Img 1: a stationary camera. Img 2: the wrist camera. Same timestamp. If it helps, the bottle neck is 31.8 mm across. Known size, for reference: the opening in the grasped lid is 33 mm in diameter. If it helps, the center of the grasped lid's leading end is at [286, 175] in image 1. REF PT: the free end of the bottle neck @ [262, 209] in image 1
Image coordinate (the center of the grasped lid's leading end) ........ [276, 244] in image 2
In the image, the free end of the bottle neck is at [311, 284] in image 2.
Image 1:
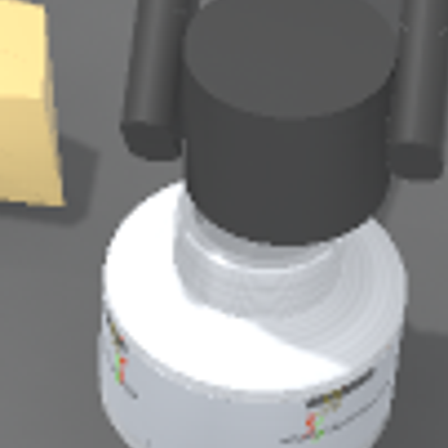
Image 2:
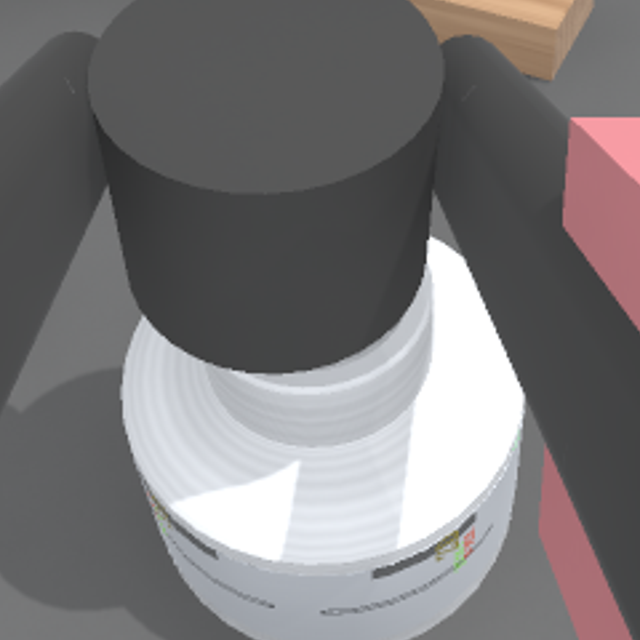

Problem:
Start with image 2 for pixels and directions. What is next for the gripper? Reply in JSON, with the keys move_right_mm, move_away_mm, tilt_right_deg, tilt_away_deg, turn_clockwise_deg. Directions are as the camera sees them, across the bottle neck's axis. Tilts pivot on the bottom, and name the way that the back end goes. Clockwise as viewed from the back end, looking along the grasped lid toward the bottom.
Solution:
{"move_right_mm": 3.7, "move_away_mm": 0.0, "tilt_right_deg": -3, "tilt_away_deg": 1, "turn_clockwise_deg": 0}
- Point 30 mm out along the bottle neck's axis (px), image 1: [274, 87]
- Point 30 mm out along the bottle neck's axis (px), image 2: [290, 118]
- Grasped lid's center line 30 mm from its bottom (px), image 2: [265, 63]
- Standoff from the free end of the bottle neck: 9.0 mm
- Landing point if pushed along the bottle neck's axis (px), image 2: [282, 288]
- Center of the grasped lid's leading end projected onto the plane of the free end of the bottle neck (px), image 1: [282, 210]
